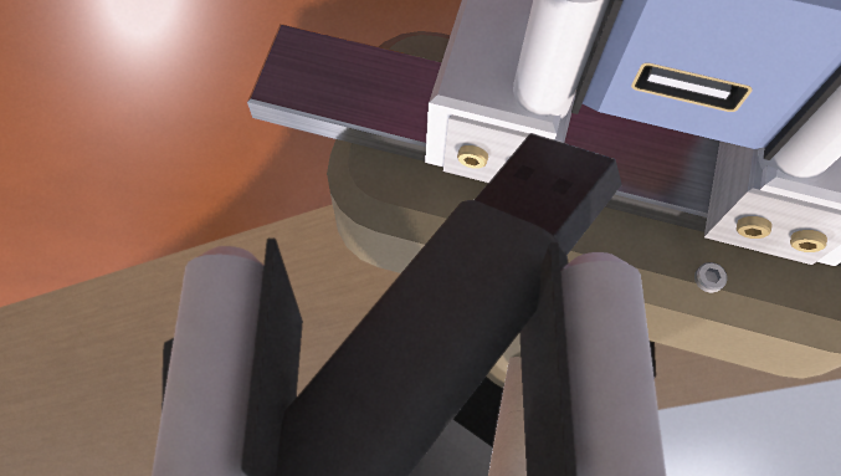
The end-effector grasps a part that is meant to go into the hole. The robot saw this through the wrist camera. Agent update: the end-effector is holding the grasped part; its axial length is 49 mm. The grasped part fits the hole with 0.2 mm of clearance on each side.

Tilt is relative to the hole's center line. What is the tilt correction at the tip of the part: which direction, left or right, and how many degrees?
Left, 22°
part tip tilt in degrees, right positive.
22
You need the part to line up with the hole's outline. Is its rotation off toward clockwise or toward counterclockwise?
It's off toward counterclockwise.
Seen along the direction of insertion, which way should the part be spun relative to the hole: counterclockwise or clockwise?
It should be spun clockwise.
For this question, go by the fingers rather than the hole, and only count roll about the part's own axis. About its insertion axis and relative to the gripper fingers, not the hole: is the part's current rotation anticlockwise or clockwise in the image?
anticlockwise
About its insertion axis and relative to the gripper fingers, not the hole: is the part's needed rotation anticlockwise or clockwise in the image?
clockwise
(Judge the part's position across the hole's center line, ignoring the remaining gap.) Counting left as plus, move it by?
-11.1 mm
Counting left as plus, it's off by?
11.1 mm
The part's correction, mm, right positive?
11.1 mm
